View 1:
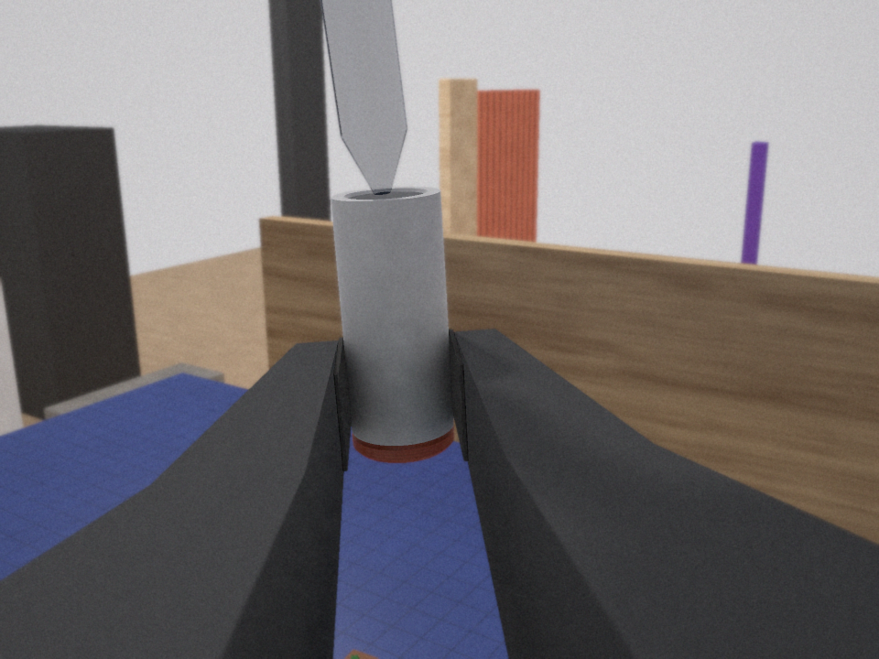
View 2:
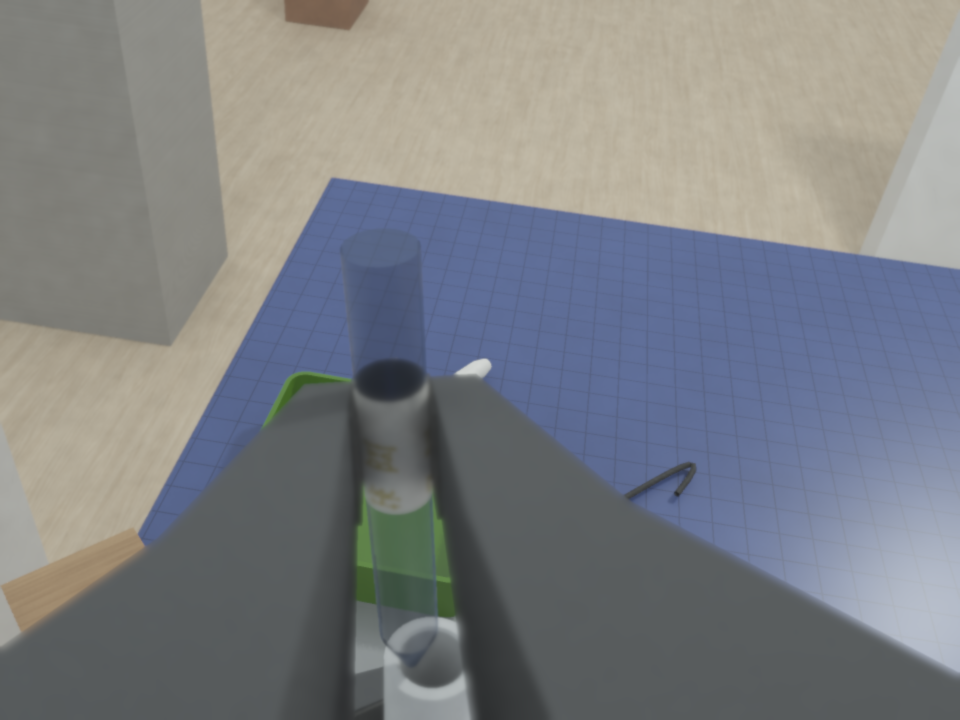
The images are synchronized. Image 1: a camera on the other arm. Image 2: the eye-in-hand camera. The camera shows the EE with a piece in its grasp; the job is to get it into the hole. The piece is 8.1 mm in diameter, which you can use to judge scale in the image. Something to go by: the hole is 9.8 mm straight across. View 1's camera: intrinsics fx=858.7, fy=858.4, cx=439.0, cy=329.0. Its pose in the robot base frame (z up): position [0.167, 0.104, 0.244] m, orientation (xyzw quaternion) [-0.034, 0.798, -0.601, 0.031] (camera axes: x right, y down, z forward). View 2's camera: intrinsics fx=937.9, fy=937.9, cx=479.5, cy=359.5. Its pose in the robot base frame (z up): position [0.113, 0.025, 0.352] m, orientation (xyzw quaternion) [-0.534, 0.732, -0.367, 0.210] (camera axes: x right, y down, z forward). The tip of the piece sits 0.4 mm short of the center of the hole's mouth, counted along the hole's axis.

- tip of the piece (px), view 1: [382, 193]
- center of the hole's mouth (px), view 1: [385, 193]
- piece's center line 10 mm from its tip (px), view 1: [371, 110]
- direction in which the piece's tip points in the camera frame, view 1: [0.11, 0.94, 0.32]
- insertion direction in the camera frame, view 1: [0.06, 0.96, 0.28]
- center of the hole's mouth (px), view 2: [432, 657]
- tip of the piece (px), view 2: [411, 661]
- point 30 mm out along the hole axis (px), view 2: [439, 514]
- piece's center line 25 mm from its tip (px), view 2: [402, 540]
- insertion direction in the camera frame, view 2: [-0.06, 0.79, 0.61]
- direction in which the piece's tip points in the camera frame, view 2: [0.00, 0.81, 0.59]
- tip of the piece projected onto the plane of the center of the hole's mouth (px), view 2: [411, 663]
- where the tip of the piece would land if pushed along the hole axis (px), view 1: [382, 196]
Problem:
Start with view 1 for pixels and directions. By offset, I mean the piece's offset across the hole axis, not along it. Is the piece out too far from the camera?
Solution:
No
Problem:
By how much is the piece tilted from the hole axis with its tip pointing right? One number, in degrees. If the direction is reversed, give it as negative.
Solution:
3
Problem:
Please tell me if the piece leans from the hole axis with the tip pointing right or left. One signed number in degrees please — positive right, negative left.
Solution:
3
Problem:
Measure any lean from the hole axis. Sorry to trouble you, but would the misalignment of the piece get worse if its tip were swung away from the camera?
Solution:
Yes
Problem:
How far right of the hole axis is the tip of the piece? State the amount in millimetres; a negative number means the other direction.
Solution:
-0.4
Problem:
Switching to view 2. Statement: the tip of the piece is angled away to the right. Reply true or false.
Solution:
true
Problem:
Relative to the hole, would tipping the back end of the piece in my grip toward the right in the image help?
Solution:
Yes
